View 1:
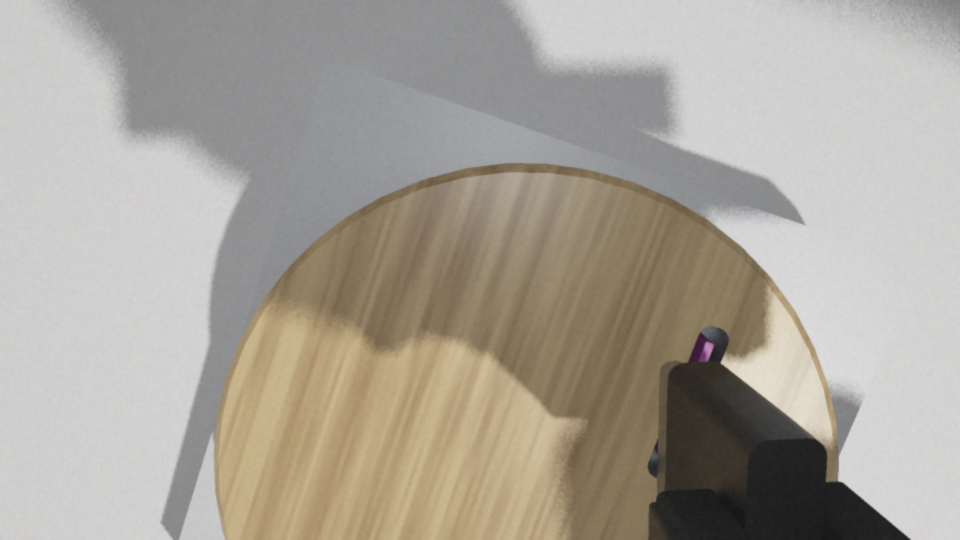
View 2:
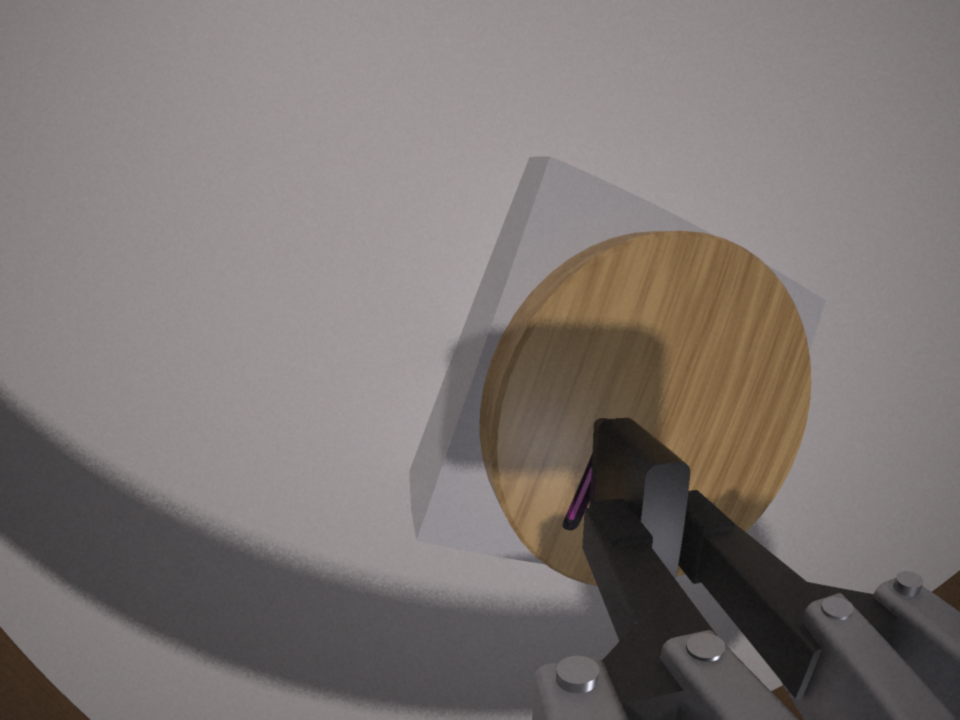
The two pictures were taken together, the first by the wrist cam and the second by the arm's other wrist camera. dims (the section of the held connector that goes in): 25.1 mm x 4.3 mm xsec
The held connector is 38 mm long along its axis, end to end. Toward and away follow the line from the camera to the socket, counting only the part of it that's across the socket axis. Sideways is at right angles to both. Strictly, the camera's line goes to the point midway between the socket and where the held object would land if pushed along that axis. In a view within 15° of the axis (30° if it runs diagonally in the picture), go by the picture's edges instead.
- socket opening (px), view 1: (687, 404)
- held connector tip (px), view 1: (671, 438)
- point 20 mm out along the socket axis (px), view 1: (722, 451)
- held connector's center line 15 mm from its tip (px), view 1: (705, 481)
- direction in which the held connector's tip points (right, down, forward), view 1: [-0.08, -0.18, 0.98]
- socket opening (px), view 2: (587, 486)
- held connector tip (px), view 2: (599, 466)
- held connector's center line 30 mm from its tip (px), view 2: (644, 522)
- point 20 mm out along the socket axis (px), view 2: (621, 524)
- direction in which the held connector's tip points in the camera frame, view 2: [-0.08, -0.18, 0.98]
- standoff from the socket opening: 0.8 mm
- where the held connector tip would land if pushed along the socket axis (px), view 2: (598, 465)
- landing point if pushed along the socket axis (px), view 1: (670, 436)

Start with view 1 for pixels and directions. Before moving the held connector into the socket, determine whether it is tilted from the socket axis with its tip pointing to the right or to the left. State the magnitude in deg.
left, 7°

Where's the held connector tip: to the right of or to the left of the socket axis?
left

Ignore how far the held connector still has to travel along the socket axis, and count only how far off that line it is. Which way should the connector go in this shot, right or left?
It should go right.

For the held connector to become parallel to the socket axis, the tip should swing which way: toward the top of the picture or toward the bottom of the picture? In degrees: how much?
down, 2°

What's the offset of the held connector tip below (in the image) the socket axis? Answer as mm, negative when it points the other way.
5.3

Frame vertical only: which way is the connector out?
Toward the bottom

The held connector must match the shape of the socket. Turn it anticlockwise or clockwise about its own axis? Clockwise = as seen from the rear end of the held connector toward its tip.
clockwise

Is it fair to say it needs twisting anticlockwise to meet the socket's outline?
No

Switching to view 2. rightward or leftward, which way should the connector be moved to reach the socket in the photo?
leftward
